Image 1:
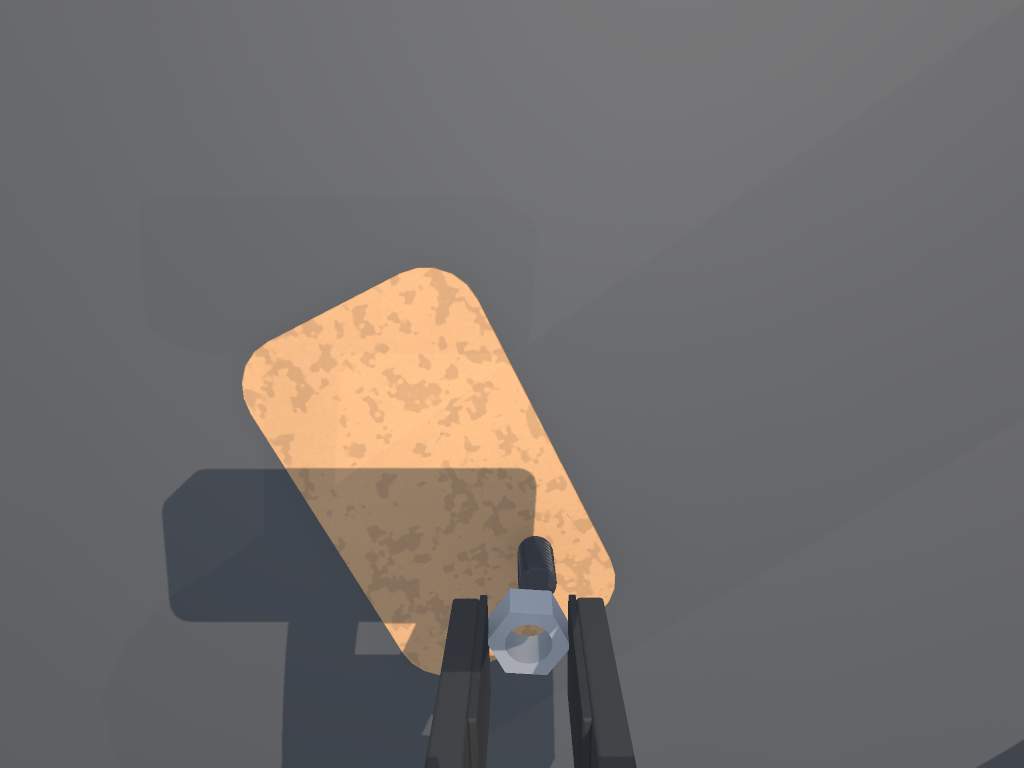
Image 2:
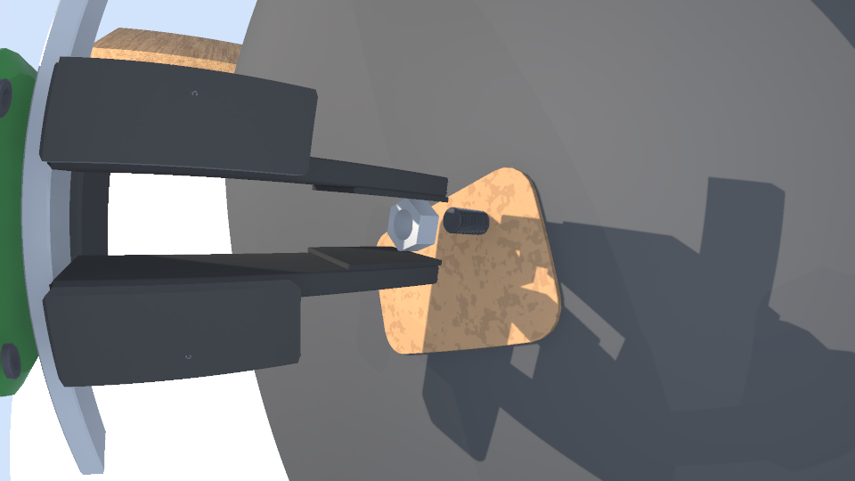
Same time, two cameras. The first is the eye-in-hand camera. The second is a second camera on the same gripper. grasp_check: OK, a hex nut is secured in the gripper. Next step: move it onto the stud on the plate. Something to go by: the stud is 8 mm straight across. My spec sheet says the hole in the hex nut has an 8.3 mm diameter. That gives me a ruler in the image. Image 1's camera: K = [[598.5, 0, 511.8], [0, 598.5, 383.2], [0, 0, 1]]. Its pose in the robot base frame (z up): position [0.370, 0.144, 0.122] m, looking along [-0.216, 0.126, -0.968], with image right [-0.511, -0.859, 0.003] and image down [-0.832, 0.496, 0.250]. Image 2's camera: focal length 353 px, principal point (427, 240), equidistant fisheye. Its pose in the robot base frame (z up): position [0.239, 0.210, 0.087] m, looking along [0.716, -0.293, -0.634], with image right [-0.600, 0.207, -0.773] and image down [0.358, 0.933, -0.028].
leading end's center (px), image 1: (528, 617)
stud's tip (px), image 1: (537, 585)
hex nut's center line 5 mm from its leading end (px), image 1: (528, 637)
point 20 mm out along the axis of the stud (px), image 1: (542, 653)
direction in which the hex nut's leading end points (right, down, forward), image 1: [0.02, -0.31, 0.95]
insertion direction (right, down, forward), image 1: [0.00, -0.25, 0.97]
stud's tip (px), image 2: (451, 220)
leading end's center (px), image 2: (422, 225)
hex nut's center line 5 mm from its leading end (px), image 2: (408, 224)
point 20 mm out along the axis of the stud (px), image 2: (394, 215)
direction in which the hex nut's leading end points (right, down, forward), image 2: [0.74, 0.00, 0.68]
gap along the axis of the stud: 10.5 mm
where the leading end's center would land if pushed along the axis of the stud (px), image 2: (449, 227)
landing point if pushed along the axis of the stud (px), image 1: (526, 585)

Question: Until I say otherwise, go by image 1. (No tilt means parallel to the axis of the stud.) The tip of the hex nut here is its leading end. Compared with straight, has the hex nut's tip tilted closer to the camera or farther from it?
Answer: Closer to the camera.

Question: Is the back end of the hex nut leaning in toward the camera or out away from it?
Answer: away

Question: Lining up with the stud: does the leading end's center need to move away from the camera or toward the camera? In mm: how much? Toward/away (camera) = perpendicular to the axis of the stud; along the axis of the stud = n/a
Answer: away, 0.2 mm

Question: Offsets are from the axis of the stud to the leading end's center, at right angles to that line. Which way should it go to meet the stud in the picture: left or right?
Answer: Right

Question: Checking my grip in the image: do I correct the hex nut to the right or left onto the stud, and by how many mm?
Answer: Right, 2.2 mm

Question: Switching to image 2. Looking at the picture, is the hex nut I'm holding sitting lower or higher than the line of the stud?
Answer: lower

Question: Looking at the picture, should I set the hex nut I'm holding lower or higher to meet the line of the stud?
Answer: higher
